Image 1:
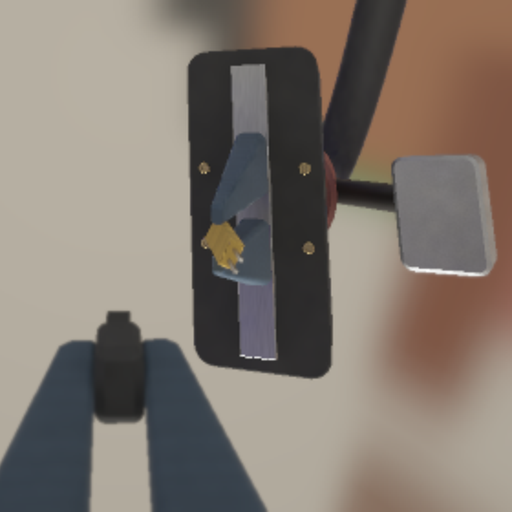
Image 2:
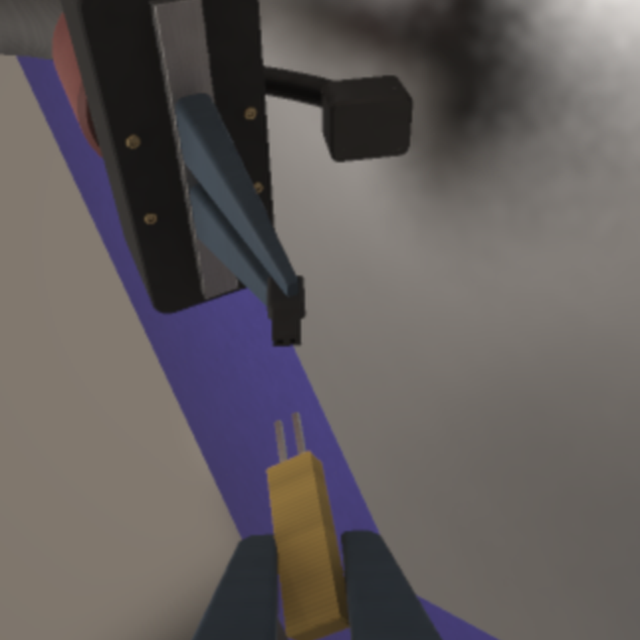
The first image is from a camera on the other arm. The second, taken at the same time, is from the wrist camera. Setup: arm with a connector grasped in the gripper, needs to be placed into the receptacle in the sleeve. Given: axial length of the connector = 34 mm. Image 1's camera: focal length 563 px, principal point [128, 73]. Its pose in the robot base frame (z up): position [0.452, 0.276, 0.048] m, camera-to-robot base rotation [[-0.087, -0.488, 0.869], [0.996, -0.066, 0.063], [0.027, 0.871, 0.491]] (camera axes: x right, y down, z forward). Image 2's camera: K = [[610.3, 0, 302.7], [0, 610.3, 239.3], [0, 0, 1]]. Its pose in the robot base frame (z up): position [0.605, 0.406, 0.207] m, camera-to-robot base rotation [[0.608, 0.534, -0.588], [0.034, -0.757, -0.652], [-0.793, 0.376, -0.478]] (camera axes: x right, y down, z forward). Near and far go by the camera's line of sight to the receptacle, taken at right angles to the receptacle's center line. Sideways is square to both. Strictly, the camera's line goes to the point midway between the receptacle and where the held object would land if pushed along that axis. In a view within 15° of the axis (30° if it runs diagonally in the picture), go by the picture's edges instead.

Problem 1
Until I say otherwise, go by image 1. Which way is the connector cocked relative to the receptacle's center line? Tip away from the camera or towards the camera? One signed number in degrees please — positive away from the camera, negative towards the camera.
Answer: +6
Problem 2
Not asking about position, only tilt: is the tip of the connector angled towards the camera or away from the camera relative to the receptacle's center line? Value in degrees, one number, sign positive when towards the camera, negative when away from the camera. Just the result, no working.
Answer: -6
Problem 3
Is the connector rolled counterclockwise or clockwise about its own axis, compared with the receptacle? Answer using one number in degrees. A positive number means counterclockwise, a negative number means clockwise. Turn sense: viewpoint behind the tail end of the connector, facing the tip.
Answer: +26
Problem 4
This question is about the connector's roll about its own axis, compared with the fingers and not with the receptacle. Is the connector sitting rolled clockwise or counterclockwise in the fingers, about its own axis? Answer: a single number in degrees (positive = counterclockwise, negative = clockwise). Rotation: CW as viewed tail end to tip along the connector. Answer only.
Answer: +26
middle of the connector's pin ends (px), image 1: [238, 266]
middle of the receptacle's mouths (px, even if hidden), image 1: [118, 332]
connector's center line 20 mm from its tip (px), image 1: [224, 243]
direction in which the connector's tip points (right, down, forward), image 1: [0.02, 0.01, -1.00]
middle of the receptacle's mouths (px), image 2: [286, 341]
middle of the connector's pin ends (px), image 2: [286, 418]
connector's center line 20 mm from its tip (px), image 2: [304, 530]
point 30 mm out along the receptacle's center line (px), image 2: [288, 440]
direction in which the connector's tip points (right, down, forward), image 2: [-0.15, -0.62, 0.77]
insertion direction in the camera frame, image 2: [-0.03, -0.63, 0.78]
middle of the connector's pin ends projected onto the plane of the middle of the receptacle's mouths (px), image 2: [284, 247]
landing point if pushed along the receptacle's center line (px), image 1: [292, 323]
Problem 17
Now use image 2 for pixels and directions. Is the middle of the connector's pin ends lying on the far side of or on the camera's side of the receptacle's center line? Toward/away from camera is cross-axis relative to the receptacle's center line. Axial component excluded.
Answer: camera's side
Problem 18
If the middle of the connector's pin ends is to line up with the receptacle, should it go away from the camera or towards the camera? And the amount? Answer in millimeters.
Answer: 33 mm away
